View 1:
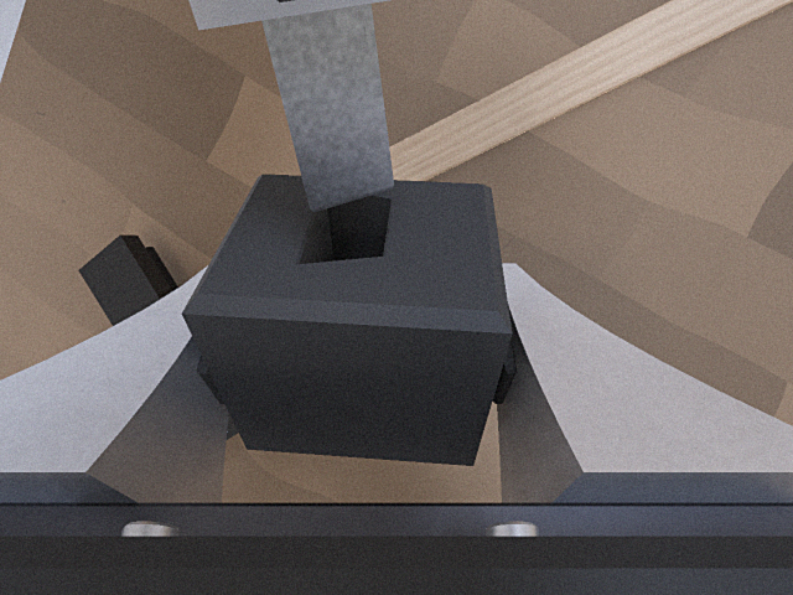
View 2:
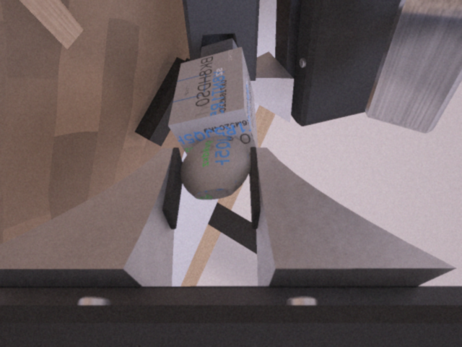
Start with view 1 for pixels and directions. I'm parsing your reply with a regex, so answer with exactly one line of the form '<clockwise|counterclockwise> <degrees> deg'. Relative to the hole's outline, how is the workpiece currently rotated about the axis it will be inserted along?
counterclockwise 15.2 deg

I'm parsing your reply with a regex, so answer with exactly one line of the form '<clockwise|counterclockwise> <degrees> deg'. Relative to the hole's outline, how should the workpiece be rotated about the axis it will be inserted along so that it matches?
clockwise 15.2 deg

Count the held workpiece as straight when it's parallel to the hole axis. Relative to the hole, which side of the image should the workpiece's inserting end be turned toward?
Left

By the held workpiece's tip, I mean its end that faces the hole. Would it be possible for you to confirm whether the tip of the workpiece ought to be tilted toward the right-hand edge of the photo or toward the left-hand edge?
It ought to be tilted toward the left-hand edge.

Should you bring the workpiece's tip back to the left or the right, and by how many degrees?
The left, 6.3°

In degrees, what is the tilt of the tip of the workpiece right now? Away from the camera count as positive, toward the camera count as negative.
-8.5°

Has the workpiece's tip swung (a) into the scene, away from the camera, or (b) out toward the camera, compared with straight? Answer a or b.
b

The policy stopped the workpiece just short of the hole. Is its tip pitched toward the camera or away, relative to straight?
Its tip is pitched toward the camera.
